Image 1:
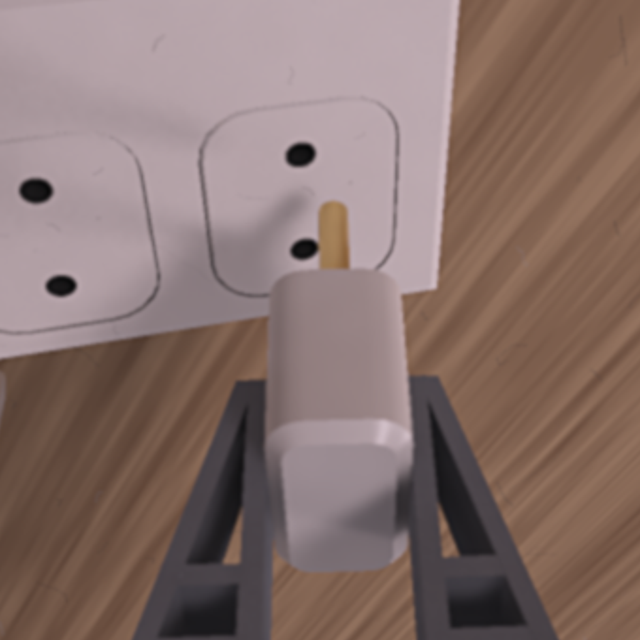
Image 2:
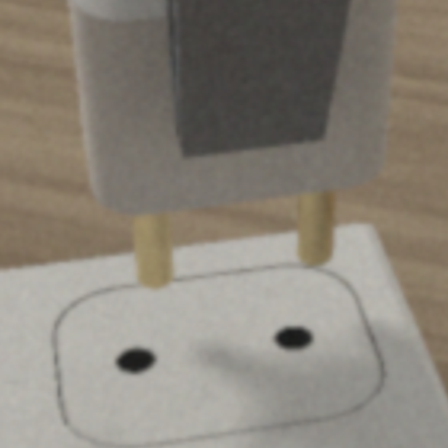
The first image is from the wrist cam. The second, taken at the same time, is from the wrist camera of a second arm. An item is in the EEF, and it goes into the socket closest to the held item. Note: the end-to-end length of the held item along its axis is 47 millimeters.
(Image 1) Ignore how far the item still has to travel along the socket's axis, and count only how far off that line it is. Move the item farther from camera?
No

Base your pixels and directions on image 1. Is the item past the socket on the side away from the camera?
Yes

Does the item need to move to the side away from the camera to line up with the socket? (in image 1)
No

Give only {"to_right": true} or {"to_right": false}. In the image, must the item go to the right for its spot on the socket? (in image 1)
{"to_right": false}

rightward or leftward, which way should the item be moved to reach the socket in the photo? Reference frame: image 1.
leftward

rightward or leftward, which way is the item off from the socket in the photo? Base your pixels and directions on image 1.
rightward

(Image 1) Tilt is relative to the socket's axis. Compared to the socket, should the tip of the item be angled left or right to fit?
Left.

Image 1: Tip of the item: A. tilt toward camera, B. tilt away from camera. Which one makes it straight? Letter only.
A
